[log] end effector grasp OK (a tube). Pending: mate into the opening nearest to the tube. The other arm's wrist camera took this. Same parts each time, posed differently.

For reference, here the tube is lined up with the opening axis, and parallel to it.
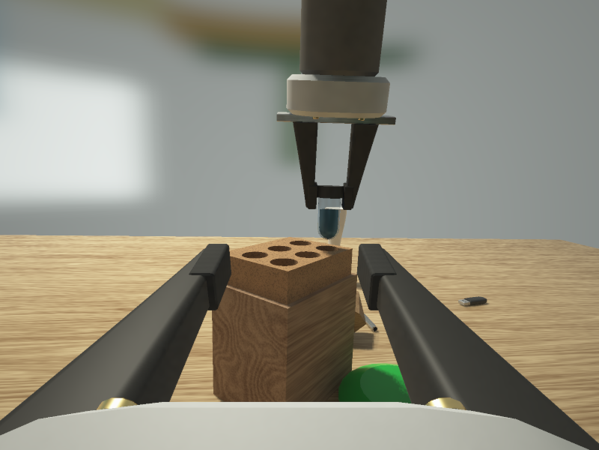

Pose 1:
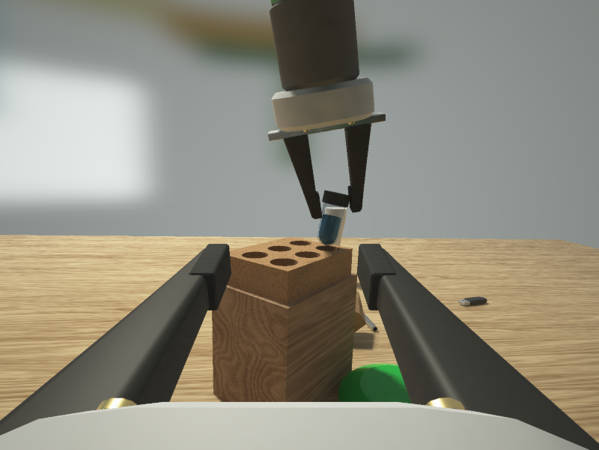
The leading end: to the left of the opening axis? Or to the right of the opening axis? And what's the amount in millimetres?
1.9 mm left
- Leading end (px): [325, 244]

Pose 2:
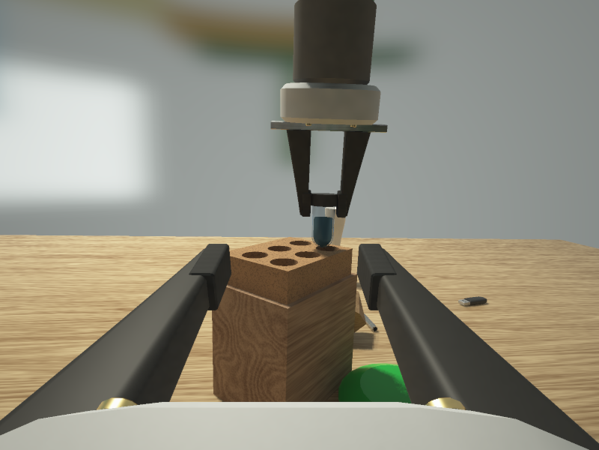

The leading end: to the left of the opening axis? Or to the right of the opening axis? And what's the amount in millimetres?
4.9 mm left

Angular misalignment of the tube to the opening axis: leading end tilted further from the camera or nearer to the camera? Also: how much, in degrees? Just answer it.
0°
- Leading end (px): [322, 247]

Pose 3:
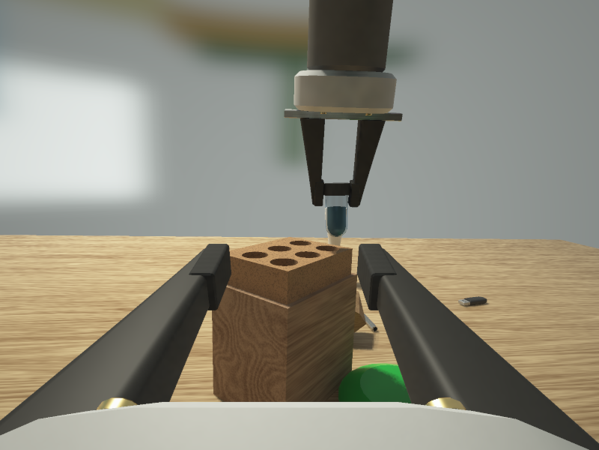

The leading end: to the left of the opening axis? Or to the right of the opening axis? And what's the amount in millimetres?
7.8 mm right

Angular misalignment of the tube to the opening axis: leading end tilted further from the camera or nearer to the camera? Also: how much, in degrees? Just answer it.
0°
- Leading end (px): [336, 236]
